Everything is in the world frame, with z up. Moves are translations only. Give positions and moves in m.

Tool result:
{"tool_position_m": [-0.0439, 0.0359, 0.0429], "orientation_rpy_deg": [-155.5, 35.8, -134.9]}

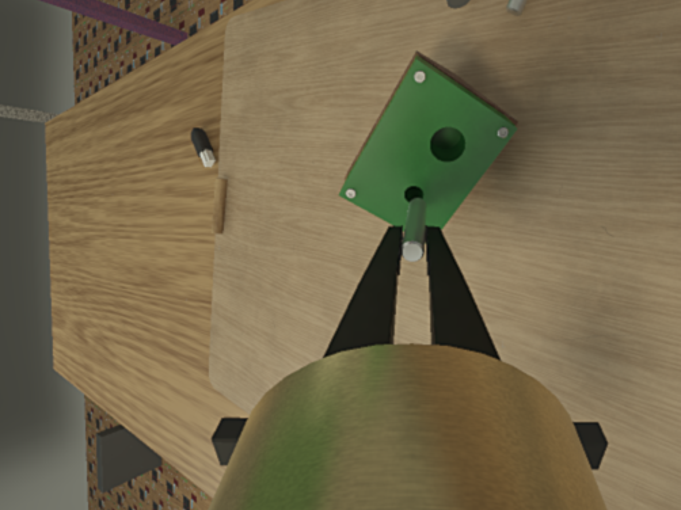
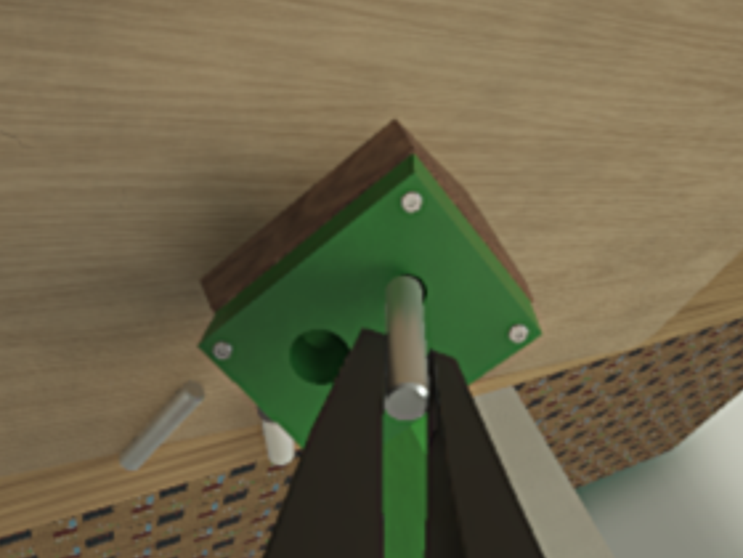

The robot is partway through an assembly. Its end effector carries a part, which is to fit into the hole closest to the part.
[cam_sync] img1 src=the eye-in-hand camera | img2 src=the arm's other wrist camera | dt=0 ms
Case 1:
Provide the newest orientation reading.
[-155.5, 35.8, -134.9]
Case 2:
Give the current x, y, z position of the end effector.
[-0.0439, 0.0359, 0.0429]
